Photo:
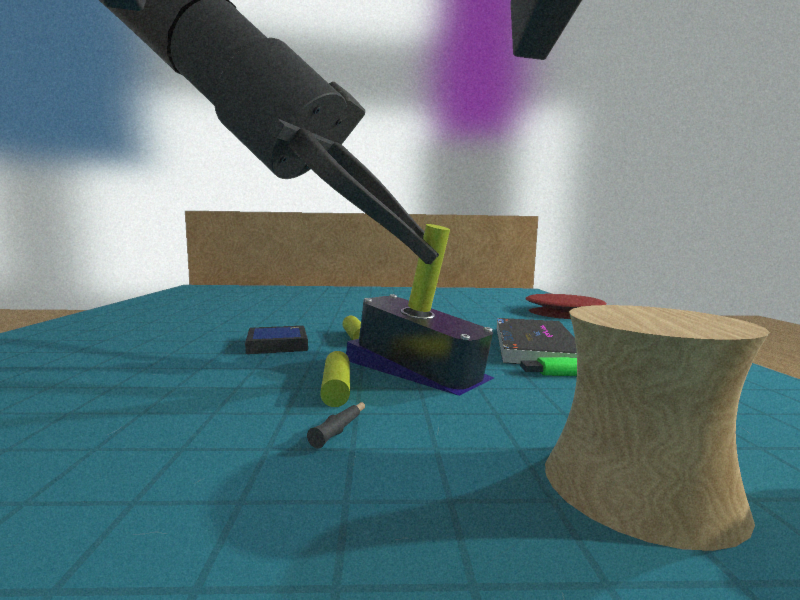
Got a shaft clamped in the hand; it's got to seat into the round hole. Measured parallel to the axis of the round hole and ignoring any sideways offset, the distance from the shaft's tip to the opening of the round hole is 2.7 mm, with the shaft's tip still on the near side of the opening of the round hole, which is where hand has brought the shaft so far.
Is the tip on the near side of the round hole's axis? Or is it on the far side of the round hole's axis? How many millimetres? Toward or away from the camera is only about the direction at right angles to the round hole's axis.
Unclear from this view: somewhere between 6.0 mm to the near side and 5.0 mm to the far side. I'd look again from closer, or from another side.
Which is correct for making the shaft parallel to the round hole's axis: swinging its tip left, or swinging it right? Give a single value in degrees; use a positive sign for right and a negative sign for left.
+4.2
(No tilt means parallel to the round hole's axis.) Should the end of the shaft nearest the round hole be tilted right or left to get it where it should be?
right
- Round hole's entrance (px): (417, 312)
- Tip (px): (419, 307)
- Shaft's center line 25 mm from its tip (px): (427, 272)
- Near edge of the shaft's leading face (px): (418, 311)
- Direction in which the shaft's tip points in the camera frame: [-0.20, 0.93, 0.32]
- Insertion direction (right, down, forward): [-0.13, 0.96, 0.26]
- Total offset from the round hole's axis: 2.9 mm
